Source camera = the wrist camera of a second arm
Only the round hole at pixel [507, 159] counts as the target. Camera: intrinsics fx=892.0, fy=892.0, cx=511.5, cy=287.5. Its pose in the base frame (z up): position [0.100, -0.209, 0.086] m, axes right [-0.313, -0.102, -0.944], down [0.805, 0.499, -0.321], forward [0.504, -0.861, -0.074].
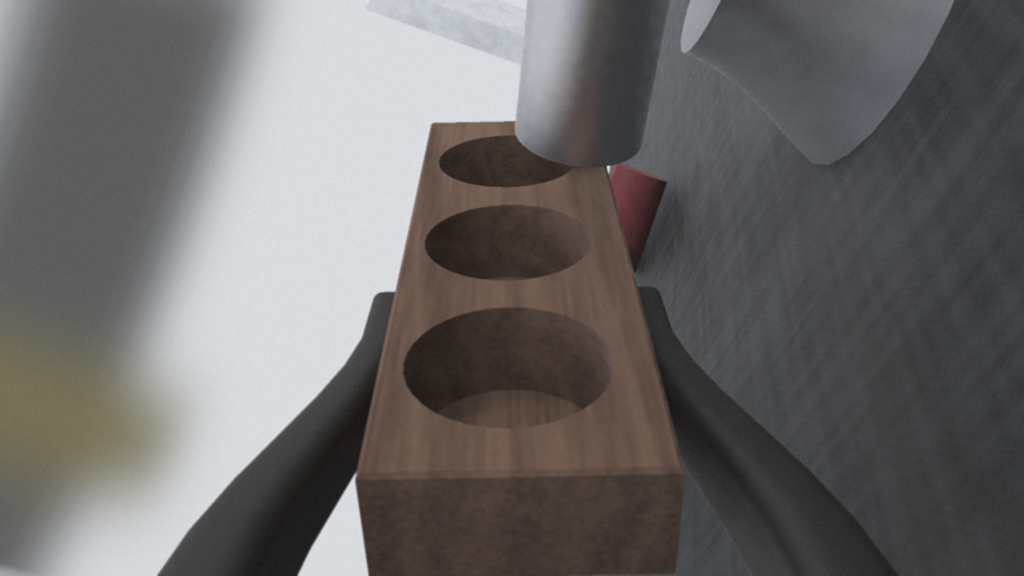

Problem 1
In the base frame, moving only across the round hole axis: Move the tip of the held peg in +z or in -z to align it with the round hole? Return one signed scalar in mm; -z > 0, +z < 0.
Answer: -15.5
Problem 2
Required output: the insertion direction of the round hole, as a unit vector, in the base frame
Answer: [0.94, 0.00, -0.33]
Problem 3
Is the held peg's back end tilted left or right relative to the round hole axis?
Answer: right
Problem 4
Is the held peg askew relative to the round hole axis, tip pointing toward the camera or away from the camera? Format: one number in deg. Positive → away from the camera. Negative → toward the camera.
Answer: 9
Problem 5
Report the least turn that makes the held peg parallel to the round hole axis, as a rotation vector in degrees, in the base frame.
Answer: [3, 7, 8]
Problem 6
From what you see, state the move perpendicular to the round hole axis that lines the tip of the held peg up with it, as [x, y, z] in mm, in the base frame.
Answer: [5.5, 10.2, 15.5]
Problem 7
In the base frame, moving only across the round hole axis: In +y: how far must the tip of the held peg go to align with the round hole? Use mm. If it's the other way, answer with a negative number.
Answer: 10.2
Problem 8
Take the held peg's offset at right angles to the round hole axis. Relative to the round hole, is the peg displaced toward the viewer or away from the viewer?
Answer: Away from the viewer
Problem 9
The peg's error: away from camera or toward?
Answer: Away from the camera.
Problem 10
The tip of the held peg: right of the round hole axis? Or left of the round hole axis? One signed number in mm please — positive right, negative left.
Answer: 17.1
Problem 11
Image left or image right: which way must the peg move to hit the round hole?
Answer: Image left
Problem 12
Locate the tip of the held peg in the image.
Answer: (578, 133)
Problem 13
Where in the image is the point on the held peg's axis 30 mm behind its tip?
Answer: (595, 15)
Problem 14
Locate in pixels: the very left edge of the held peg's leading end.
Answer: (514, 128)
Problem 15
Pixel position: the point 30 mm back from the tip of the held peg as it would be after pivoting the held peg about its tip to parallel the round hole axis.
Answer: (580, 8)
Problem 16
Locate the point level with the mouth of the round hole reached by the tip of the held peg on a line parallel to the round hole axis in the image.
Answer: (578, 145)
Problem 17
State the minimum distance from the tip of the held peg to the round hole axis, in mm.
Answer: 19.3 mm
